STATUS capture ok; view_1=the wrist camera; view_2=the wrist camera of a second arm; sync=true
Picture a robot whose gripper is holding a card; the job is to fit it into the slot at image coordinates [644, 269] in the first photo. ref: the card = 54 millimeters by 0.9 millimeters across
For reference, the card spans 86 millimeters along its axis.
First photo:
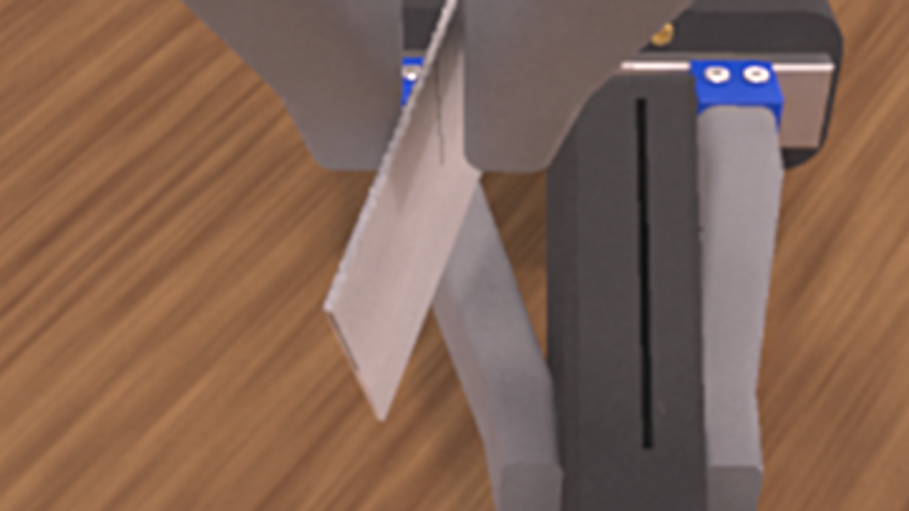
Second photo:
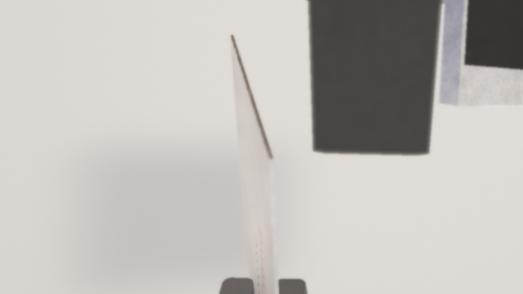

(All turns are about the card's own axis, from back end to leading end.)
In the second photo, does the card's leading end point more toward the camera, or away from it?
Toward
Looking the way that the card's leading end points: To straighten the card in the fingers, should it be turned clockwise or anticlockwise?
Anticlockwise
